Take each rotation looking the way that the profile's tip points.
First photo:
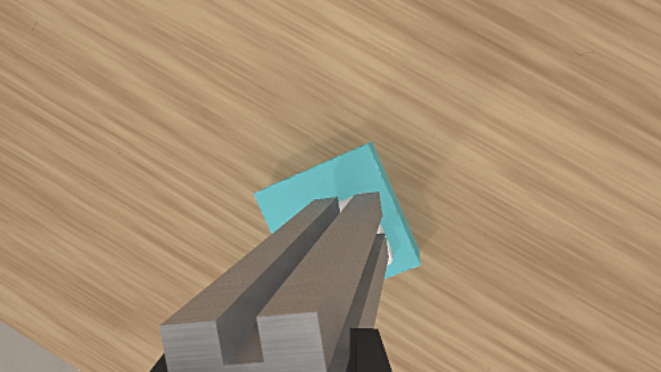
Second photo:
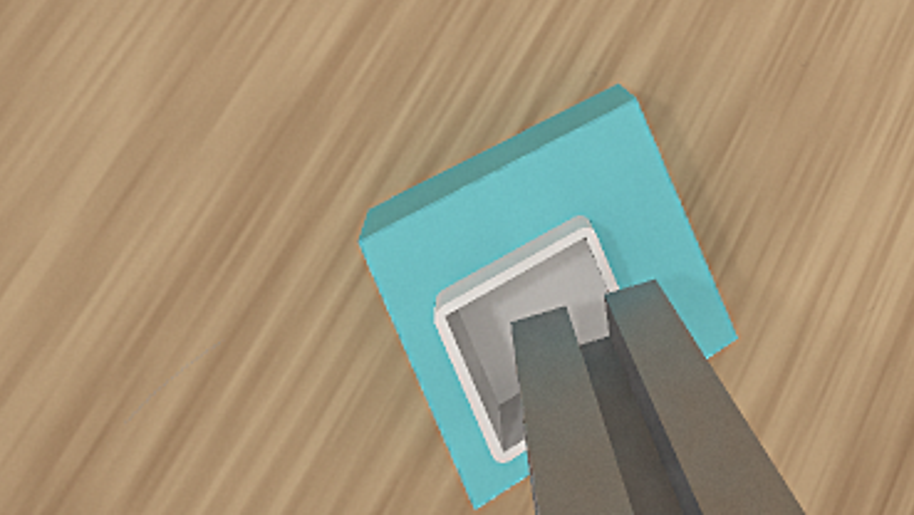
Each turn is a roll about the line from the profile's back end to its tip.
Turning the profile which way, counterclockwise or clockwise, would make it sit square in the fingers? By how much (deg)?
Clockwise, 9°

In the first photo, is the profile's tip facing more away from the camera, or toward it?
Away
